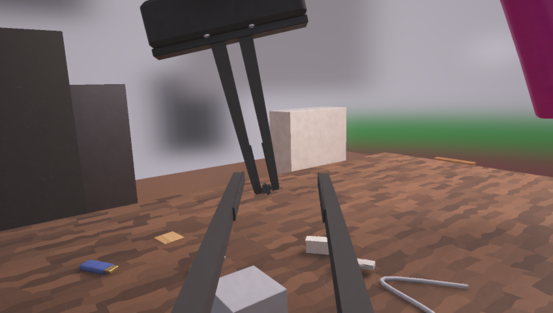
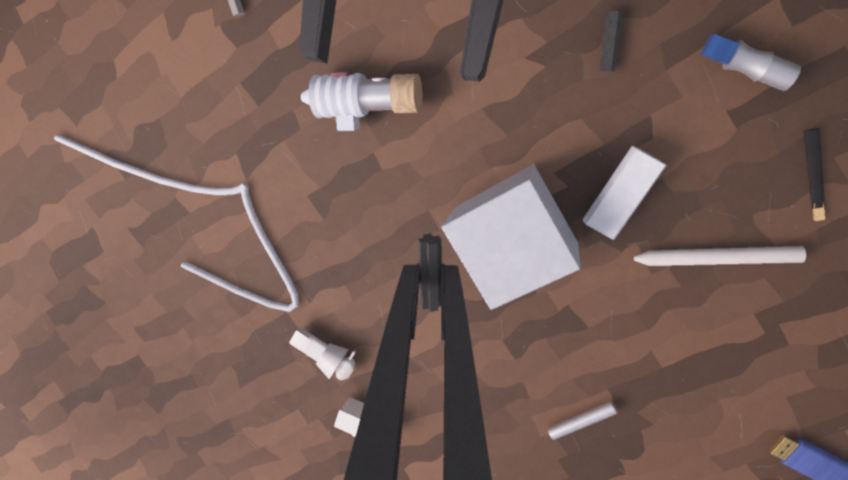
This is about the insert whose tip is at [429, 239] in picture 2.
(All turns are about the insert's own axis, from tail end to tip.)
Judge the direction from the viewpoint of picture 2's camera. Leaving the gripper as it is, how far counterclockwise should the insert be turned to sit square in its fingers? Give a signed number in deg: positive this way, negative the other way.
-18
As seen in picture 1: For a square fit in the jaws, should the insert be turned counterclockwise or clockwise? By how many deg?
clockwise, 18°
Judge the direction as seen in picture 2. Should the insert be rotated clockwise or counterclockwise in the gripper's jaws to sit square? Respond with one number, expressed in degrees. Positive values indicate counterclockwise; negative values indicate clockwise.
-18
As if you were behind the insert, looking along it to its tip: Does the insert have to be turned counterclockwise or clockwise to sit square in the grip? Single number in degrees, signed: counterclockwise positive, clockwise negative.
18
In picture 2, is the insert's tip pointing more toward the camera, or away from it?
toward
